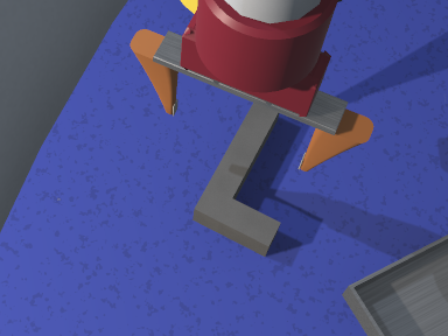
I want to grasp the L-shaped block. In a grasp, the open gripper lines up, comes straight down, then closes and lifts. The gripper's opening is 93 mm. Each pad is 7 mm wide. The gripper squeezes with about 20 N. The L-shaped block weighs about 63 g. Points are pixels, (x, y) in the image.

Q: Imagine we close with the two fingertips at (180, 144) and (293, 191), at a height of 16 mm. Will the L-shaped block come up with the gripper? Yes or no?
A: Yes
